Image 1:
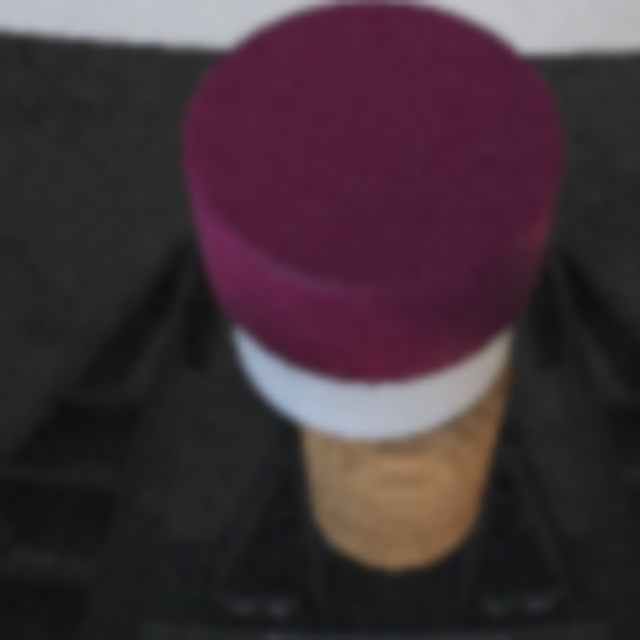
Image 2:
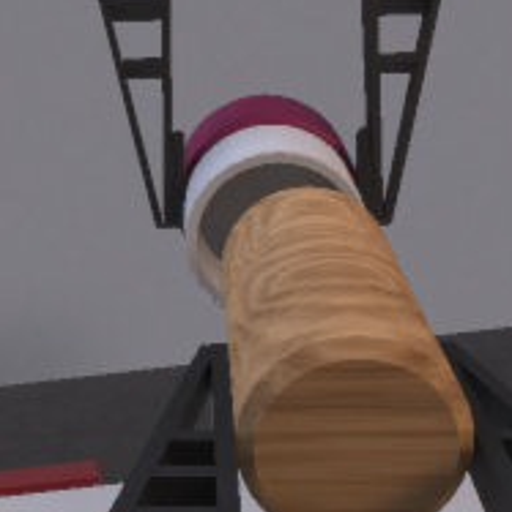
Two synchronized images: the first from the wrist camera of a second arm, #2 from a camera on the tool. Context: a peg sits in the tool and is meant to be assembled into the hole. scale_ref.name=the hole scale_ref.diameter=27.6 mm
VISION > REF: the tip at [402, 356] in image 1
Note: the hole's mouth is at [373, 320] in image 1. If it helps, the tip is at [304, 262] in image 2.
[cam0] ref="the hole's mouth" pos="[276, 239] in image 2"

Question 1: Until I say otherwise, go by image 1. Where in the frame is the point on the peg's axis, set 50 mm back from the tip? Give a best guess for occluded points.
[396, 474]
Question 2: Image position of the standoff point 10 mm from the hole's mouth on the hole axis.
[373, 352]
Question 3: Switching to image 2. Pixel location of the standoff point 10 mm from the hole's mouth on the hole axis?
[281, 258]
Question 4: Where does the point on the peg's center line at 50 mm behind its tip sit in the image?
[340, 396]
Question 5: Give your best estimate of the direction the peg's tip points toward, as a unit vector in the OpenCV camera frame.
[0.05, -0.32, 0.95]
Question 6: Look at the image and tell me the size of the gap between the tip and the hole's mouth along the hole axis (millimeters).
11.6 mm
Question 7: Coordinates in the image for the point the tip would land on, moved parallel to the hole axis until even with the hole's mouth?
[298, 240]
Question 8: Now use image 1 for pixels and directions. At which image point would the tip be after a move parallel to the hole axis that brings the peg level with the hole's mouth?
[404, 318]
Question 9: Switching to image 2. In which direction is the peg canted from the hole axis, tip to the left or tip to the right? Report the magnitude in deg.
0°
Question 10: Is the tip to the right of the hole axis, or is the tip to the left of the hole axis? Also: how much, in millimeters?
Right, 3.5 mm
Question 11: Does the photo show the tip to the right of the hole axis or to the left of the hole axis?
Right
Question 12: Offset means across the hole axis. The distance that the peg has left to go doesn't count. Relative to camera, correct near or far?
Near
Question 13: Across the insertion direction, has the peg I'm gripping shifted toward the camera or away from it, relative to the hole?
It has shifted away from the camera.
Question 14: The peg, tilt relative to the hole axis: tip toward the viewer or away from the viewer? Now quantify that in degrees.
0°
